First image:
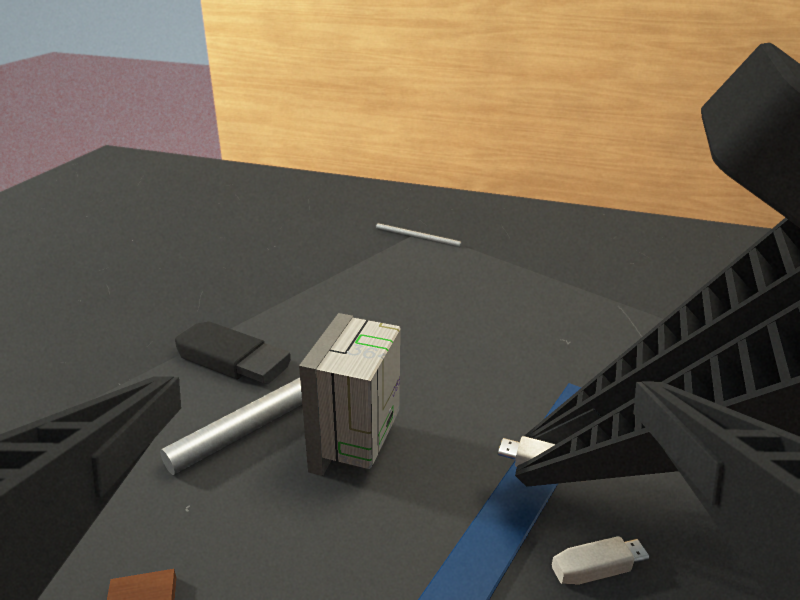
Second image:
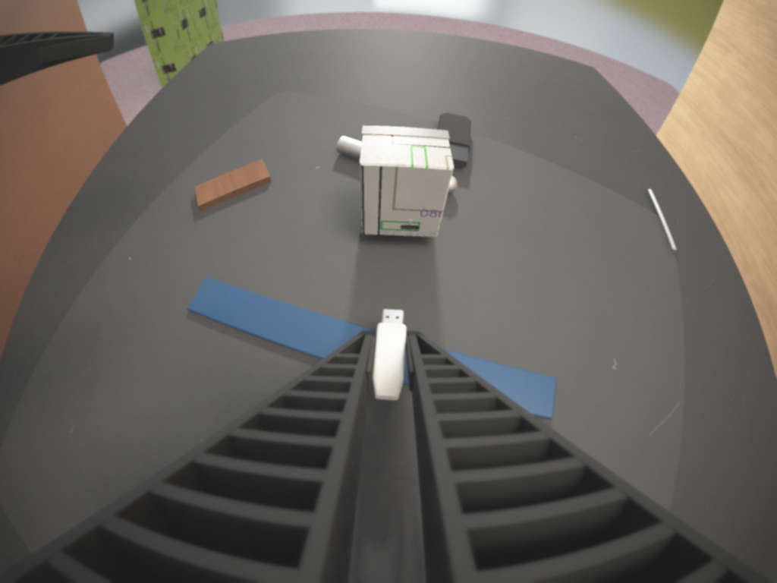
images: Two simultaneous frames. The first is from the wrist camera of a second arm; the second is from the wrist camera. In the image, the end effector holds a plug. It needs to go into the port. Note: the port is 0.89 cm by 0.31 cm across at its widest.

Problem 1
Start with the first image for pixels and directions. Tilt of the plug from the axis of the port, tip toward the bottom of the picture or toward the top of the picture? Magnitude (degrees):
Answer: up, 2°
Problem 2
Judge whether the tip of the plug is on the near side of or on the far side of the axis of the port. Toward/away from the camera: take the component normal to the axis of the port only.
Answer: near side
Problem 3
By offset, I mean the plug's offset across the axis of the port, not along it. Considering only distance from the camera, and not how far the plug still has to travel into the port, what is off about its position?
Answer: It is too close to the camera
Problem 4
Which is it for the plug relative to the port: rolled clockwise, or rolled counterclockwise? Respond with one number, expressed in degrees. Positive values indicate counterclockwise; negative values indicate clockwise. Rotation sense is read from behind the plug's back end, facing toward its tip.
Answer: 3
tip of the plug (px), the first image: (500, 446)
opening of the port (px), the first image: (389, 419)
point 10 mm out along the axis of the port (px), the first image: (412, 424)
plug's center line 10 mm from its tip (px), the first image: (526, 453)
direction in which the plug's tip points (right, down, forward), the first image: [-0.93, -0.19, 0.30]
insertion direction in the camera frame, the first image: [-0.95, -0.17, 0.25]
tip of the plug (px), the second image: (393, 310)
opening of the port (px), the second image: (409, 227)
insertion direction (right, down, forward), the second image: [0.01, -0.86, 0.51]
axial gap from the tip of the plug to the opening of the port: 46.6 mm
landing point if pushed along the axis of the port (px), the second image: (393, 217)
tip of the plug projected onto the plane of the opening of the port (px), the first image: (383, 420)
